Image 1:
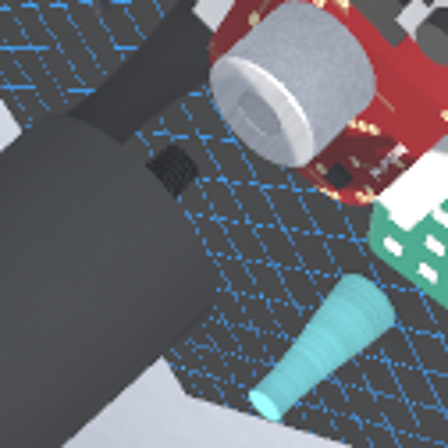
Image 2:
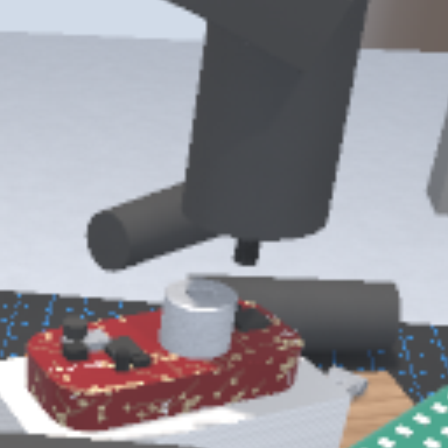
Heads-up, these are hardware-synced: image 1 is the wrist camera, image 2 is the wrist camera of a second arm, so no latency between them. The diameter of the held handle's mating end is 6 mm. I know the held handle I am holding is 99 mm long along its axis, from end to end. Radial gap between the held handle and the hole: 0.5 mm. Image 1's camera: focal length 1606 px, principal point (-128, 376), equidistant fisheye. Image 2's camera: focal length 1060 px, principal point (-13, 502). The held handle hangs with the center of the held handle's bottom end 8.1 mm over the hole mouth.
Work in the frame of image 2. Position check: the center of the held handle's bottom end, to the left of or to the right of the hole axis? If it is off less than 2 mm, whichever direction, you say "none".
right
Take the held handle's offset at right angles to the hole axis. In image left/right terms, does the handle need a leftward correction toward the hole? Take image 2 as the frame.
Yes
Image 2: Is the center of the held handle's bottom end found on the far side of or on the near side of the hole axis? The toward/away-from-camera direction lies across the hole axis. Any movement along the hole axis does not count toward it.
far side
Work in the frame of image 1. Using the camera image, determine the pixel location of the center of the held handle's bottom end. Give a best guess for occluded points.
(183, 160)
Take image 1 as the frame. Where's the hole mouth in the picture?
(259, 114)
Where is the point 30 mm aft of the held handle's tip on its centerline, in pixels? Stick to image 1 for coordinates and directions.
(24, 305)
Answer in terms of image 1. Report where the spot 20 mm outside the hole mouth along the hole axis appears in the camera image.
(156, 209)
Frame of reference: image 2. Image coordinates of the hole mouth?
(201, 293)
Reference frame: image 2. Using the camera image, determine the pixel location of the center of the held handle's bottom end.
(245, 261)
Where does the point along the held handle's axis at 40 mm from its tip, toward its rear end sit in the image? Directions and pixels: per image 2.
(273, 88)
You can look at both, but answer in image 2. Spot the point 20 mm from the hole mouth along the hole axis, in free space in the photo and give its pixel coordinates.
(212, 214)
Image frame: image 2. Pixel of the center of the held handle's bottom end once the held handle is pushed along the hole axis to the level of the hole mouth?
(240, 292)
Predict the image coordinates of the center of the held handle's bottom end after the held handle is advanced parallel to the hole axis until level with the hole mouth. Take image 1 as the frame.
(223, 124)
